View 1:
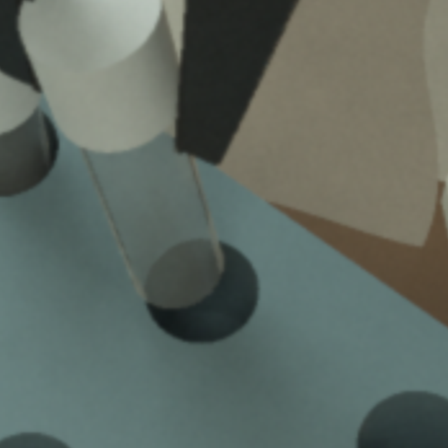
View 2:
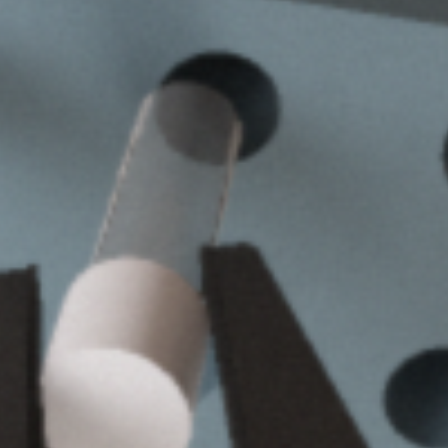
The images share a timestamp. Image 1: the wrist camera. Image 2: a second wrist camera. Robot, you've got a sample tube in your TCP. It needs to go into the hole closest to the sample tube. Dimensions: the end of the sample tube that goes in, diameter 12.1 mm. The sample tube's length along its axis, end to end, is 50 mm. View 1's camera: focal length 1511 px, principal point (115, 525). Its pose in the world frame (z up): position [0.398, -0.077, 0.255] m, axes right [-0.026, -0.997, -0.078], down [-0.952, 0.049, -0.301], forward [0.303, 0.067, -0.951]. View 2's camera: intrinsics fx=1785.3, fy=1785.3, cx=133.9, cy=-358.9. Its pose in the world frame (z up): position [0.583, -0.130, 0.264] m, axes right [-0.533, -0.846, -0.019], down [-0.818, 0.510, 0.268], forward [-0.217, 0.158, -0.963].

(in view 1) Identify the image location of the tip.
(178, 270)
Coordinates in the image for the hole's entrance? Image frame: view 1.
(201, 290)
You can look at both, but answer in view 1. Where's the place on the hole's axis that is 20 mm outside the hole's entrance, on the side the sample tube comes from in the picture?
(197, 214)
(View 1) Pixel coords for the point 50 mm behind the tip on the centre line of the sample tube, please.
(89, 11)
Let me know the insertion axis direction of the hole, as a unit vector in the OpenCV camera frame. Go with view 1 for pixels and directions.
[0.08, 0.30, 0.95]
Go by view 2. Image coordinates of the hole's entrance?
(217, 108)
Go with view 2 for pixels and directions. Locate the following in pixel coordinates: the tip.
(190, 123)
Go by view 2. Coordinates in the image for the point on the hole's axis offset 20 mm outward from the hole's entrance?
(222, 205)
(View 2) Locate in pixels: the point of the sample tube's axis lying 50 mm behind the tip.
(111, 417)
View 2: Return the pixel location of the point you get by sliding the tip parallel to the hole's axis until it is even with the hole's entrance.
(189, 110)
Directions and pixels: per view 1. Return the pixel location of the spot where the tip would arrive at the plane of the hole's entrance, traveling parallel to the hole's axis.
(179, 281)
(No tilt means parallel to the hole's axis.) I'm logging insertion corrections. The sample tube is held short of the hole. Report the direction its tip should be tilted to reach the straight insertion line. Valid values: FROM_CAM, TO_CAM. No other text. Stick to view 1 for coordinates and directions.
FROM_CAM
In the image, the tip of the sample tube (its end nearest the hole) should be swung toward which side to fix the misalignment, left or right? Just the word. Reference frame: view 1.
left
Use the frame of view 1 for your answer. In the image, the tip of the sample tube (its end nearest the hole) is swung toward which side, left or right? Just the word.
right
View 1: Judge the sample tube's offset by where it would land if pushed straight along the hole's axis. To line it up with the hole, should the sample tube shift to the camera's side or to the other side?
the camera's side
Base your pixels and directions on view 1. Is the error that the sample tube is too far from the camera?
Yes
